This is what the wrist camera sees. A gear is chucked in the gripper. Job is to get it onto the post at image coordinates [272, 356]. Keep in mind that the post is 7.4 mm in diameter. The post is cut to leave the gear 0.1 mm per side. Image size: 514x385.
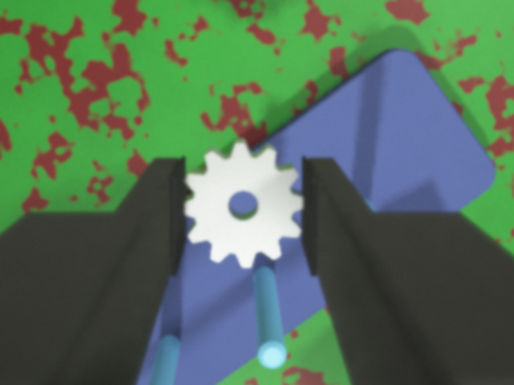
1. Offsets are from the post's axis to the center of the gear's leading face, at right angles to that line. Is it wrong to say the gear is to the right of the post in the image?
Yes

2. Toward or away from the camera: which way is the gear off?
Toward the camera

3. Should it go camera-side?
No.
